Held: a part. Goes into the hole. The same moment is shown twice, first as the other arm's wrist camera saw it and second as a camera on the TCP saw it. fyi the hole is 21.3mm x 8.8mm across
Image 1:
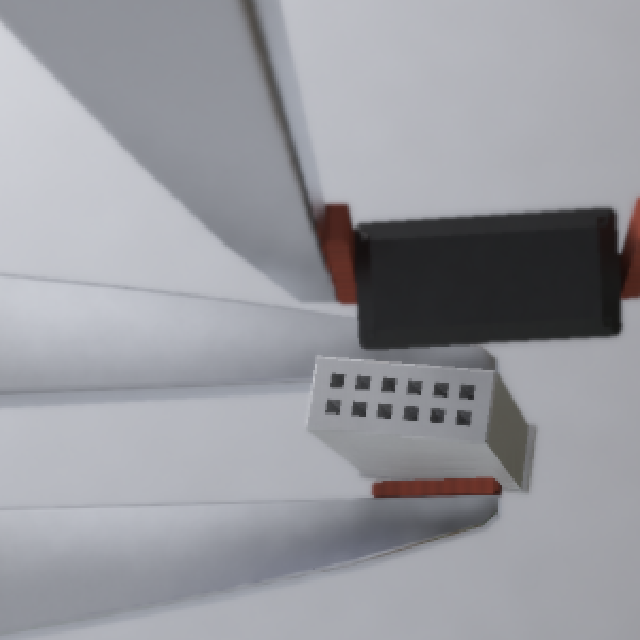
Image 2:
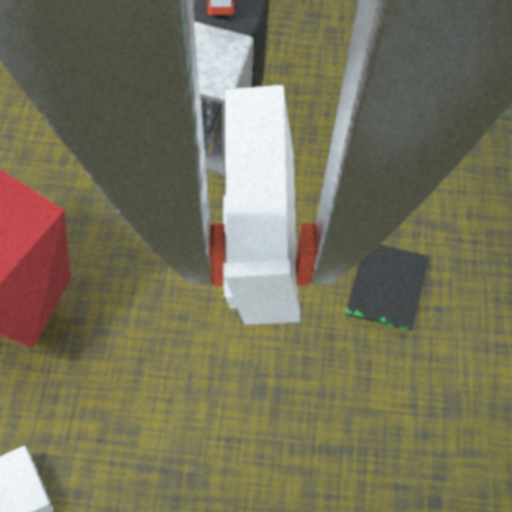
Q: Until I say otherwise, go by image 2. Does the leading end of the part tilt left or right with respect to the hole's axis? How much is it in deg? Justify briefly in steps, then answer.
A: Leading end at [261, 123]
20 mm back along its center line: [264, 239]
If it were straight, that would be at [225, 230]
The difference has a component of 39.7 px right
At about 6.59 px/mm, that's 39.7 / 6.59 = 6.0 mm
Its tail end leans asin(6.0 / 20) = 17° that way, so its leading end points left
Answer: left, 17 deg
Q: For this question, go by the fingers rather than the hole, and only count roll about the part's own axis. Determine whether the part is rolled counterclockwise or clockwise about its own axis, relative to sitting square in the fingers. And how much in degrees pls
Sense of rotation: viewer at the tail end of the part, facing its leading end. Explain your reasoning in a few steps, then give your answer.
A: Across its leading end, its midline runs from [235, 124] to [288, 121]
Square in the fingers, that would run from [235, 123] to [288, 123]
So it's rolled about 7° counterclockwise
Answer: counterclockwise, 7 deg
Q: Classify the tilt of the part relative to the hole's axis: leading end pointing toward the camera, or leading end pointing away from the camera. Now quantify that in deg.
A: toward, 1 deg
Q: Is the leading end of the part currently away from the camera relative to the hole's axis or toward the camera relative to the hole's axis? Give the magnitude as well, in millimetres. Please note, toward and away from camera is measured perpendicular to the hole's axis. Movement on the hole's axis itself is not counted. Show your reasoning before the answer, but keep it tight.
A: Leading end at [261, 123], hole at [198, 133]
Gap along the axis ≈ 2.8 mm
Pushed straight in, it lands at [266, 109]
Its miss has a component of 47.3 px toward the camera
Scale that way ≈ 3.32 px/mm
Offset = 47.3 / 3.32 = 14.2 mm
Answer: toward, 14.2 mm
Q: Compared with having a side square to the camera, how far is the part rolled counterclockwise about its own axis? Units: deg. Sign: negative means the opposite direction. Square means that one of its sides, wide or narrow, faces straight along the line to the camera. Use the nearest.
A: +6
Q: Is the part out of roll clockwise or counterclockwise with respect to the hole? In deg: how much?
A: counterclockwise, 8 deg
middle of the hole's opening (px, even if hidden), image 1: [502, 286]
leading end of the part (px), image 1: [399, 399]
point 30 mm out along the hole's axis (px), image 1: [517, 292]
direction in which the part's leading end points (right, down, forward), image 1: [-0.18, -0.22, -0.96]
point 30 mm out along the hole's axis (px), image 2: [142, 284]
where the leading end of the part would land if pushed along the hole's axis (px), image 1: [396, 400]
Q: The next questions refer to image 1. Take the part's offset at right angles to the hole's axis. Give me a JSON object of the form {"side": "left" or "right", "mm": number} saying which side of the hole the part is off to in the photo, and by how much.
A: {"side": "left", "mm": 11.6}
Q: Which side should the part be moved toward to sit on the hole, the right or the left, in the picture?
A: right
